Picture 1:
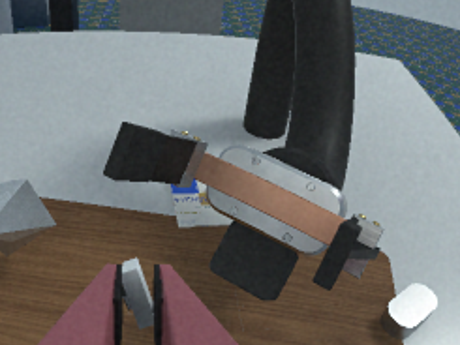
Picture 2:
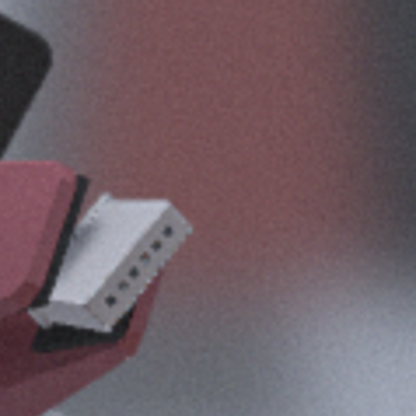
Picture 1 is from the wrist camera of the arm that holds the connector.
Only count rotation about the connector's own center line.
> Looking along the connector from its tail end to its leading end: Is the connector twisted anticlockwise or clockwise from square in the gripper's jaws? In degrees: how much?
19.1° anticlockwise

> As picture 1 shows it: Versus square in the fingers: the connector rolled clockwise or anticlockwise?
Anticlockwise

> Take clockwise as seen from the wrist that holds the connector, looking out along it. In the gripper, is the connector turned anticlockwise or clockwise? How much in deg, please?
19.1° anticlockwise

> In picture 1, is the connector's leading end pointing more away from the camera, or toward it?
Away

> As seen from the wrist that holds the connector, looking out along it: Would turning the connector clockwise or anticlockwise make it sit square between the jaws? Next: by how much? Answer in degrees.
19.1° clockwise
